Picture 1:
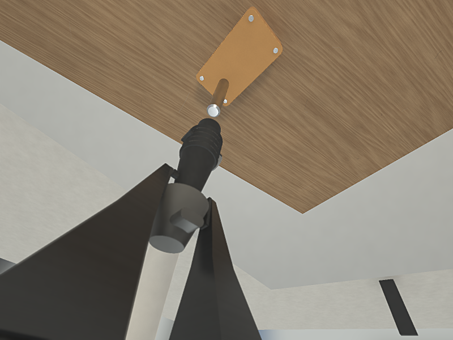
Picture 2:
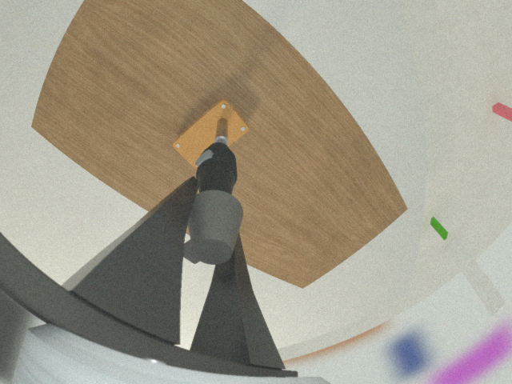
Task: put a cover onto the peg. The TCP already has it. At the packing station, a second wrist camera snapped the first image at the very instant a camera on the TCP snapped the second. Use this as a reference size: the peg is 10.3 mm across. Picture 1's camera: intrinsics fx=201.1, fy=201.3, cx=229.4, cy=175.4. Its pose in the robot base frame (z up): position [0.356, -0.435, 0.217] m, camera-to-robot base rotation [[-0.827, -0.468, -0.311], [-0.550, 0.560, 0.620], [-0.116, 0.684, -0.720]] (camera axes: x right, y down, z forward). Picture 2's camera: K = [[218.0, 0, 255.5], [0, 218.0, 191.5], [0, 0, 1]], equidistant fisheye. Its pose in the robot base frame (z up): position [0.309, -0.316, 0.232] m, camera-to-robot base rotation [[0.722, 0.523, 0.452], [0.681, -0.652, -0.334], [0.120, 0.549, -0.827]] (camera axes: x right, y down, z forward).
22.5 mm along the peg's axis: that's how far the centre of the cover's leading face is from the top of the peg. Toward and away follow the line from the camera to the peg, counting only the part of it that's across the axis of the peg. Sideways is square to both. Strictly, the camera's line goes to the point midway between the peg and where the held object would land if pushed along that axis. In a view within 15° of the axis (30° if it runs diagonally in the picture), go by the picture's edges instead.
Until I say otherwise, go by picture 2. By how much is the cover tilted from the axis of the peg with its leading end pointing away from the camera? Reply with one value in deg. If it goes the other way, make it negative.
0
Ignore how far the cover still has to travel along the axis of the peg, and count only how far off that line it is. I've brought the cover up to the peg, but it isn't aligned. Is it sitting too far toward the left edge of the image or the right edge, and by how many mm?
The left edge, 1.3 mm
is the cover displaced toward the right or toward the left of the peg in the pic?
toward the left
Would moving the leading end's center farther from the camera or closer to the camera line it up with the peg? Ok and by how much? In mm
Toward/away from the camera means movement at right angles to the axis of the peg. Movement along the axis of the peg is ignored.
Farther, 1.2 mm
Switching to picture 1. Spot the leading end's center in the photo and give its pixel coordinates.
(209, 128)
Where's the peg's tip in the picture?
(213, 111)
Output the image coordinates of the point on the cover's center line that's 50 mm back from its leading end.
(189, 182)
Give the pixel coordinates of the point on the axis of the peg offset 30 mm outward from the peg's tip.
(204, 133)
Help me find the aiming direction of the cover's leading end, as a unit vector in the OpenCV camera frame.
[0.12, -0.68, 0.72]
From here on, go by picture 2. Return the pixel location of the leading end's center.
(218, 153)
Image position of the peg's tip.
(221, 143)
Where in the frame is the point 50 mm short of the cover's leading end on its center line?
(215, 197)
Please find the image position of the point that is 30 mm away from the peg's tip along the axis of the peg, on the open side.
(220, 159)
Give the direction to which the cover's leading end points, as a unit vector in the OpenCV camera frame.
[-0.12, -0.55, 0.83]
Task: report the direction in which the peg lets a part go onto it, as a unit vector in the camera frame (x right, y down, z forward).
[-0.12, -0.55, 0.83]
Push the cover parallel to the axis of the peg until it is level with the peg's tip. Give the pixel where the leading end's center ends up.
(219, 141)
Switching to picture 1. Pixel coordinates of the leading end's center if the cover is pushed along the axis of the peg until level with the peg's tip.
(215, 113)
